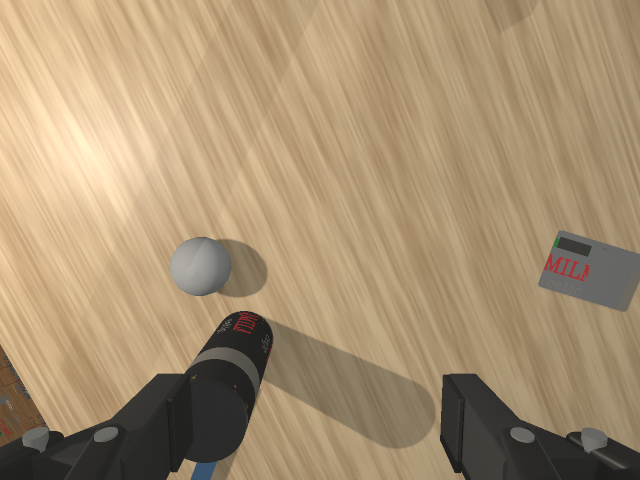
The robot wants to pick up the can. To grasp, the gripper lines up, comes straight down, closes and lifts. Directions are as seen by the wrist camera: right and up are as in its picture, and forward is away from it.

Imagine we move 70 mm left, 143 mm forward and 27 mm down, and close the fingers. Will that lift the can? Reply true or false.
false

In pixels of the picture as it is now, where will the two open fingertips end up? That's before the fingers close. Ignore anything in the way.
(154, 357) and (268, 357)

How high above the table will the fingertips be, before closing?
111 mm
